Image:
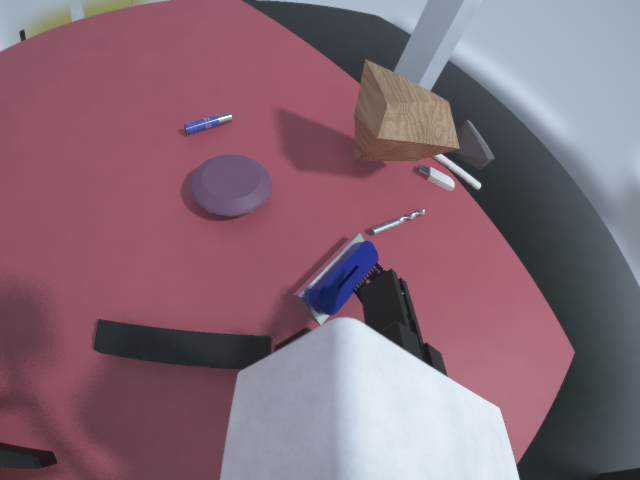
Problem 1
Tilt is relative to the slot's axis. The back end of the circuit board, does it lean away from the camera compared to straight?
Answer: No
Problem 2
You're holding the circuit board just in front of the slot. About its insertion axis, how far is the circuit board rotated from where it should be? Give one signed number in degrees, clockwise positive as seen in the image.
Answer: -20°
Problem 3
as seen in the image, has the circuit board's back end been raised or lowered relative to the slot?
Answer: it's been lowered.
